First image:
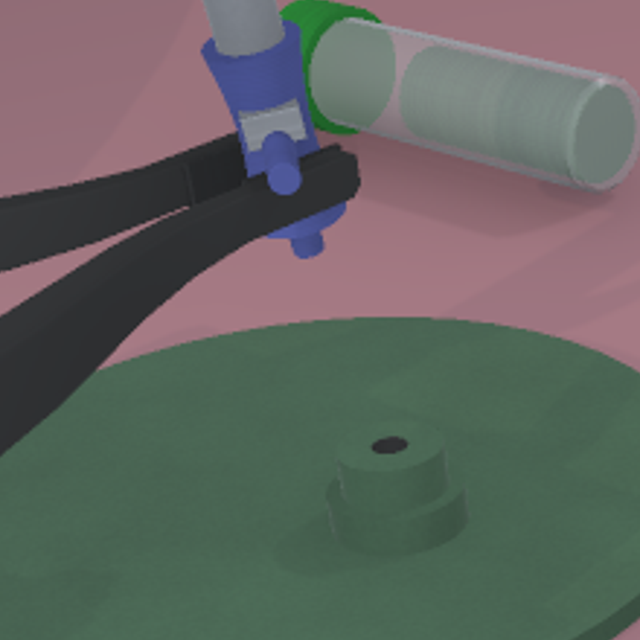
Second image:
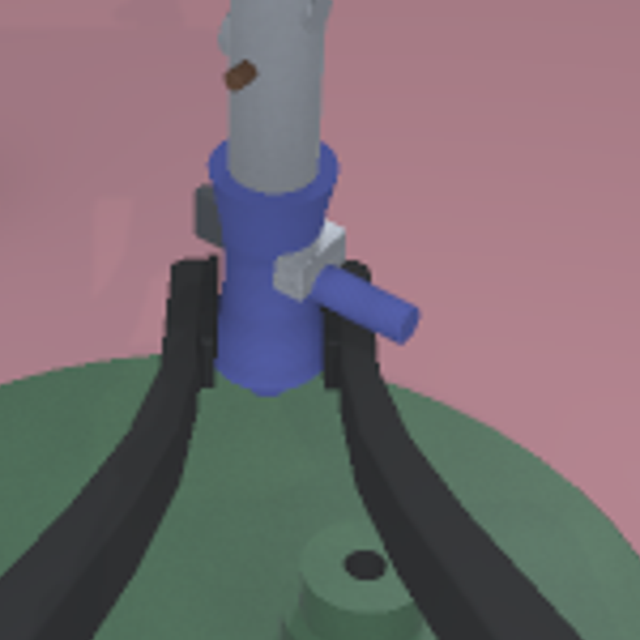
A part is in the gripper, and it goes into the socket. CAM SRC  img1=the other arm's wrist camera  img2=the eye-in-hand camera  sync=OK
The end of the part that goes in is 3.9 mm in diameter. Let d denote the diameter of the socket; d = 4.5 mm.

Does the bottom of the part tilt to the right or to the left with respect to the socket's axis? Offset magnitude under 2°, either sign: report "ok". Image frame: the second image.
ok
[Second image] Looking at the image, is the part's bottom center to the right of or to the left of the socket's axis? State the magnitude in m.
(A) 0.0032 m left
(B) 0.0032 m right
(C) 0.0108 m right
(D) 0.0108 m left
D
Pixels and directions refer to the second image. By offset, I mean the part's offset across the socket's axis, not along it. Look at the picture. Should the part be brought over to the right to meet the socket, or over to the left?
right
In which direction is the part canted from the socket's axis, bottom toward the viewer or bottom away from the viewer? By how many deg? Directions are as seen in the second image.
away, 8°
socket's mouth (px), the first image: [389, 445]
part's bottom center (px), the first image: [309, 250]
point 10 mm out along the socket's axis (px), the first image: [379, 373]
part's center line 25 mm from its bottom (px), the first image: [255, 57]
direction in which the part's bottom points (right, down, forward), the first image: [0.16, 0.75, 0.64]
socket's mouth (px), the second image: [365, 565]
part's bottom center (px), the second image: [267, 383]
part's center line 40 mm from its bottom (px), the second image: [277, 41]
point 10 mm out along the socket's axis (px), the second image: [369, 492]
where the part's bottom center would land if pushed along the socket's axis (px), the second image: [263, 559]
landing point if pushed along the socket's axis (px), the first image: [336, 421]
